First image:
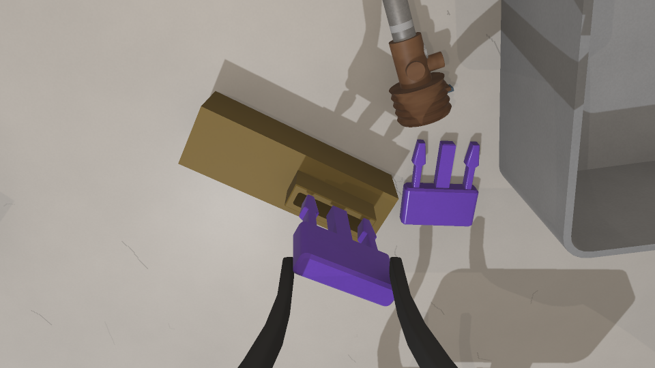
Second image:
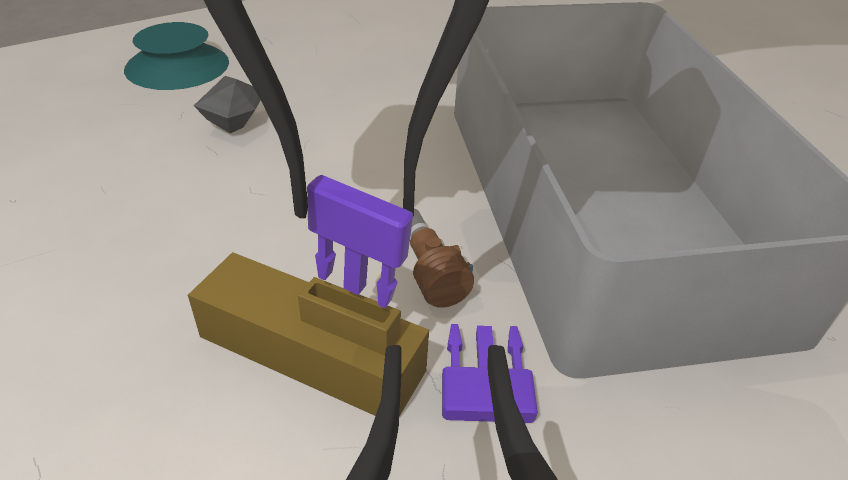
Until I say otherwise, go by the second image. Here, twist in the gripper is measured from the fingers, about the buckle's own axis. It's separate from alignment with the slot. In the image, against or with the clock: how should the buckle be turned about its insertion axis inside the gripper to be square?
against the clock
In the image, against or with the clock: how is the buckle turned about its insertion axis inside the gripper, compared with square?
with the clock
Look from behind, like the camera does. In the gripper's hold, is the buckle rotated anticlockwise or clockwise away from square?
It's rotated clockwise by 28 degrees.
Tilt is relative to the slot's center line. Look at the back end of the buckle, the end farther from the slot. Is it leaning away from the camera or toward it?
Toward it
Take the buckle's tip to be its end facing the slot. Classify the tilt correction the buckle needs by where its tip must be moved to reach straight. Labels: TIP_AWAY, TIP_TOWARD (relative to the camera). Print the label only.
TIP_TOWARD
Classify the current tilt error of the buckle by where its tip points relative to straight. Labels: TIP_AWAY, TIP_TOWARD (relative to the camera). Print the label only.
TIP_AWAY
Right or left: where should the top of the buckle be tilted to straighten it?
left
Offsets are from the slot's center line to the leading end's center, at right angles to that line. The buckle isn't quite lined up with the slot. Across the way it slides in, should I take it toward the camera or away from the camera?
toward
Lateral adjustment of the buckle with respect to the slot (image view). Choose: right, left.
Left
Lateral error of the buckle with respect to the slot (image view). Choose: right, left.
Right
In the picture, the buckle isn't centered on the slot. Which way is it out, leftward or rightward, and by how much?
Rightward, 2.2 mm
